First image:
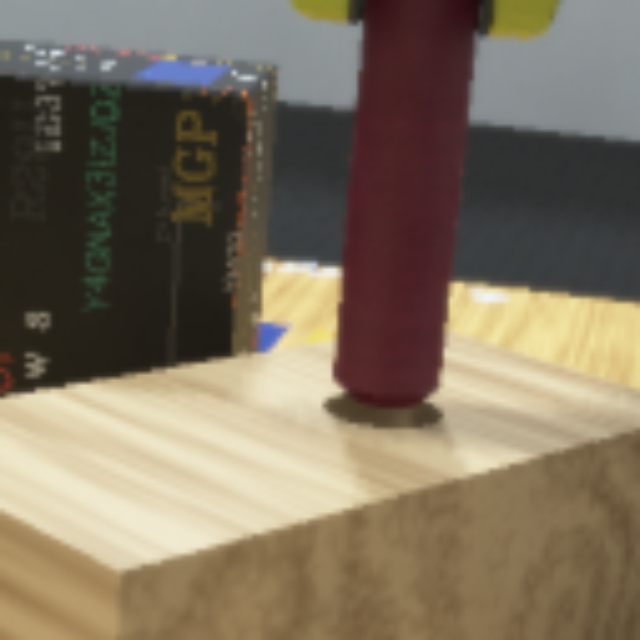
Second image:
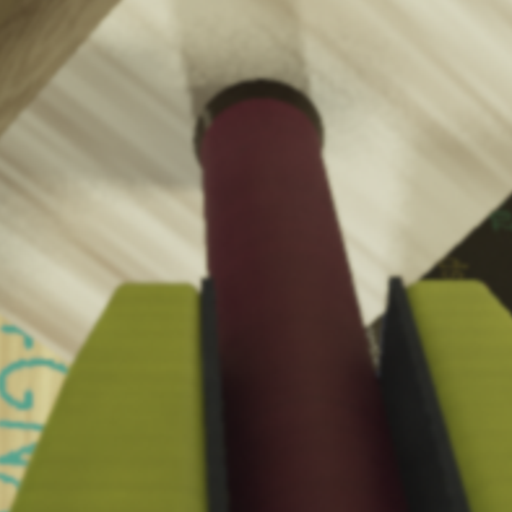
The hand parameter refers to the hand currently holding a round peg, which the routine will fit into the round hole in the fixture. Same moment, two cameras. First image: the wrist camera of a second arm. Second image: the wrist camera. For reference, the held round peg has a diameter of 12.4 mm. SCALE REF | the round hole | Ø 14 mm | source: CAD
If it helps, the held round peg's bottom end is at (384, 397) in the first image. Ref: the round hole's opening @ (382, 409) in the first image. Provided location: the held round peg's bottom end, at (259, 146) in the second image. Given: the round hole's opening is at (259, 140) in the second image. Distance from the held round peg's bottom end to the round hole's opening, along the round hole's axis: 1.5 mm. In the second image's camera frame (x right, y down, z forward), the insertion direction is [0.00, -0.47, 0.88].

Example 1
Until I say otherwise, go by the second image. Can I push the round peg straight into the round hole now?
Yes. It's lined up and straight, so push it straight in.
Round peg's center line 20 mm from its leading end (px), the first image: (401, 225)
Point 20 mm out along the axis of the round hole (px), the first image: (398, 238)
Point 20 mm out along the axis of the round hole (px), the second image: (273, 233)
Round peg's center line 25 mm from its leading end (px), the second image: (277, 269)
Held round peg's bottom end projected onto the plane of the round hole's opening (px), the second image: (258, 139)
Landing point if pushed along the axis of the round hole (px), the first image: (383, 409)
